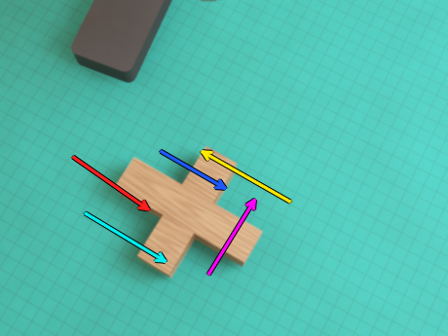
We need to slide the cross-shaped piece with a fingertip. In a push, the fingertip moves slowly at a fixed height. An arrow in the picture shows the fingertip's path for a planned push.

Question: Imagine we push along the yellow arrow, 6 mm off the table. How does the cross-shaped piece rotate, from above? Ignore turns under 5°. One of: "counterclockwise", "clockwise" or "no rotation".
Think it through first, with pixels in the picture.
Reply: The push goes from [289, 201] to [202, 151].
In the picture, it goes mostly left.
The center of mass is at [188, 212].
The push's line passes above the center of mass.
Pushing left, above the center of mass, turns it counterclockwise.
Answer: counterclockwise
